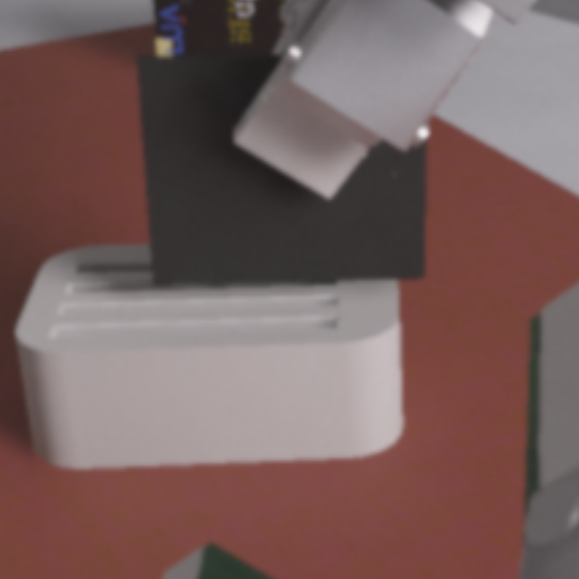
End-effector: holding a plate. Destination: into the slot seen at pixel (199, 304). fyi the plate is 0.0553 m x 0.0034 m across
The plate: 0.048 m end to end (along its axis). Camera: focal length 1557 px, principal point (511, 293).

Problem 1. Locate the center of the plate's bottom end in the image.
(290, 278)

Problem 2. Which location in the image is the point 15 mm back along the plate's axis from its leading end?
(288, 212)

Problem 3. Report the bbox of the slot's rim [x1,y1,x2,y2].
[59, 295, 335, 313]

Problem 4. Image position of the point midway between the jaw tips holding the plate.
(282, 153)

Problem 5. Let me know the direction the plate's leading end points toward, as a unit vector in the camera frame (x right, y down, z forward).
[-0.04, 0.89, 0.45]

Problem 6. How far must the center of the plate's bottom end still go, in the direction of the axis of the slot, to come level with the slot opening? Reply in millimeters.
5.4 mm

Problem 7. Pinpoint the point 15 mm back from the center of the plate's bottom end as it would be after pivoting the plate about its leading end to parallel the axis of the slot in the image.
(286, 212)

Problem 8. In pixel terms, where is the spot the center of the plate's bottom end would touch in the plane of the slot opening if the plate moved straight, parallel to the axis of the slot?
(291, 302)

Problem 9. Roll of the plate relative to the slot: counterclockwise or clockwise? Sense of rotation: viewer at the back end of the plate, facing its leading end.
counterclockwise

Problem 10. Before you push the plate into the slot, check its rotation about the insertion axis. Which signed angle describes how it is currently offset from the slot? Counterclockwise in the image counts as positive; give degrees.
+3°

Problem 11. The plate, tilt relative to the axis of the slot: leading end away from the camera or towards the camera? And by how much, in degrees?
0 deg

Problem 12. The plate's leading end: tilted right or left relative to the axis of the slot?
left

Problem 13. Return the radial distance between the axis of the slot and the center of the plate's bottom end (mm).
19.0
